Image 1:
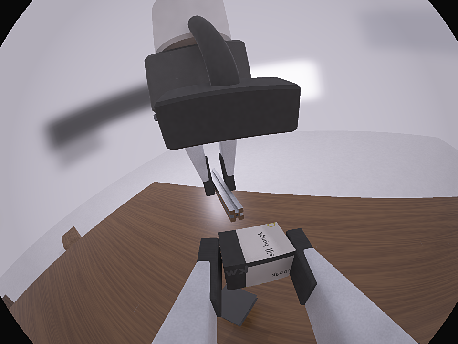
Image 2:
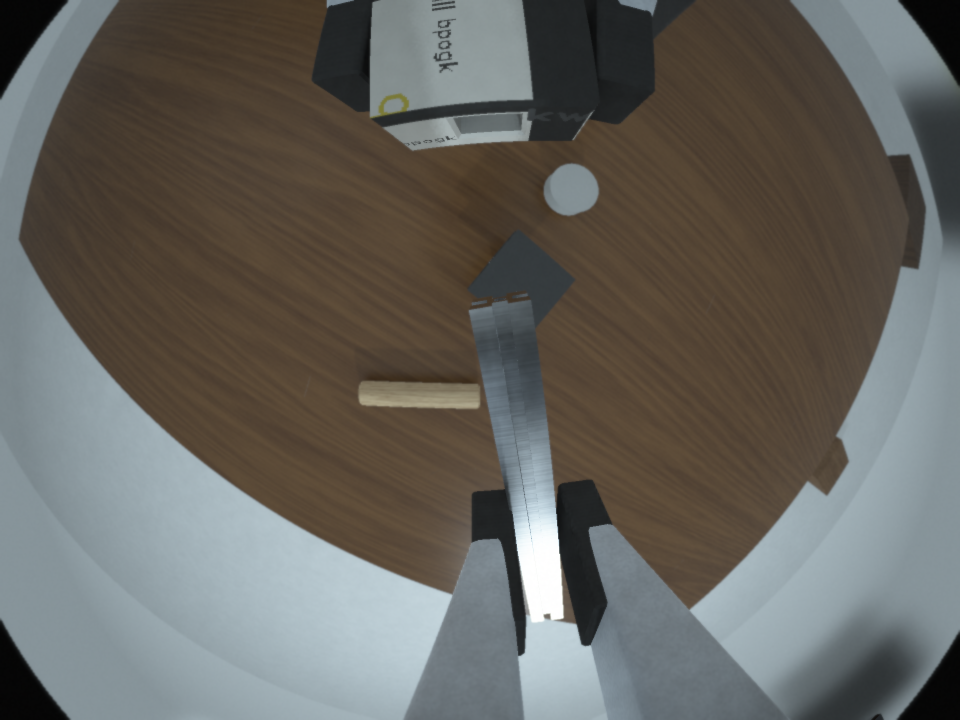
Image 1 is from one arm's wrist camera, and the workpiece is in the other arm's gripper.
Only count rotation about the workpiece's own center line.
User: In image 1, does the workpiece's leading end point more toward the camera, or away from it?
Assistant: toward
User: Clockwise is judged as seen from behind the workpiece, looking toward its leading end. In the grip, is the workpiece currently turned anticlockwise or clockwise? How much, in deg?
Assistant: anticlockwise, 3.6°
